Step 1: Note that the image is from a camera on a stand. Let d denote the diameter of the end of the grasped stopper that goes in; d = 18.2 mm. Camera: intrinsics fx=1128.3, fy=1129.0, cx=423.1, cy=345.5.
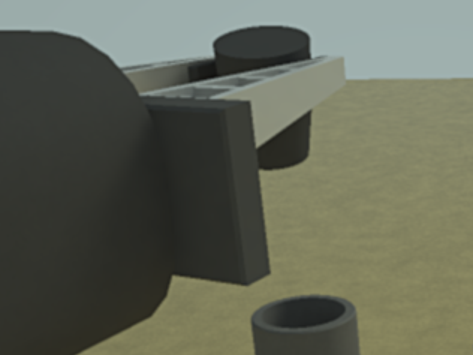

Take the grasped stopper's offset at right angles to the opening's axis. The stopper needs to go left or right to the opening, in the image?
Right

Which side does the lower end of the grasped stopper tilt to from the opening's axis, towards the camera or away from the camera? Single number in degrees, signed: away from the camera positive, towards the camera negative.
11.5

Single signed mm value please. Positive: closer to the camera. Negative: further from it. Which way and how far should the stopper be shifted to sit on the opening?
2.3

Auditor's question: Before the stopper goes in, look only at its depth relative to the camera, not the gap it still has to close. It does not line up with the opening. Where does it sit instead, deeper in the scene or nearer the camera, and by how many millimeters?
Deeper in the scene, 2.3 mm

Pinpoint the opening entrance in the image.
x=303, y=312

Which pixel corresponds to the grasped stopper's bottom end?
x=274, y=155

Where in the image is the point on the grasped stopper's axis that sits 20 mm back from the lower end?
x=263, y=62

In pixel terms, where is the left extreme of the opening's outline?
x=260, y=316

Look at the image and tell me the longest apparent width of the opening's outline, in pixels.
85 px

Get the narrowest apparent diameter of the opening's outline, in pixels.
30 px

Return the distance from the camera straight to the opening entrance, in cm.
25.0 cm

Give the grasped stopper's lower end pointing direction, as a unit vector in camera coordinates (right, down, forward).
[0.03, 0.83, 0.56]

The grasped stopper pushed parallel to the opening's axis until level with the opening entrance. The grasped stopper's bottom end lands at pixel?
x=291, y=310
